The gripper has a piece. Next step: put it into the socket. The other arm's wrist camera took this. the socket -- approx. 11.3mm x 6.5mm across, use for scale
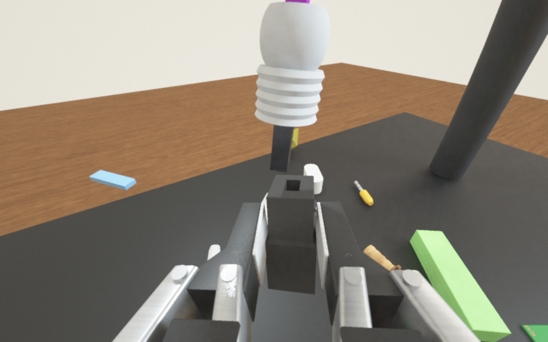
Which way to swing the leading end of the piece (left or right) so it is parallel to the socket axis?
Right
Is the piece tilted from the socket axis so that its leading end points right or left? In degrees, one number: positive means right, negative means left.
-8
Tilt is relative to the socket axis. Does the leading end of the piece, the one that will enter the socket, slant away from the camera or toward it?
away
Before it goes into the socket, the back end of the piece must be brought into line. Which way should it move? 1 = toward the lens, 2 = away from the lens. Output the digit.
2
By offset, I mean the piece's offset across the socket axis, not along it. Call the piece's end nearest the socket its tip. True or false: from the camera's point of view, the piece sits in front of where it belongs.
True
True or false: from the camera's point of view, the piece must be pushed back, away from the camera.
True
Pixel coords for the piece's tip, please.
(280, 164)
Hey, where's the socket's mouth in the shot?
(292, 184)
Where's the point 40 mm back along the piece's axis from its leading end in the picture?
(293, 44)
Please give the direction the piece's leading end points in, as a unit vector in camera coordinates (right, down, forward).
[-0.08, 0.86, 0.50]
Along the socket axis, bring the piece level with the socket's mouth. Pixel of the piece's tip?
(281, 191)
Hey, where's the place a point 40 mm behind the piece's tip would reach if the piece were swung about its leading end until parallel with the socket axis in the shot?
(276, 46)
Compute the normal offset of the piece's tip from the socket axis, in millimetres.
8 mm
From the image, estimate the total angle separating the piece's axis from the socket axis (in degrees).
12°
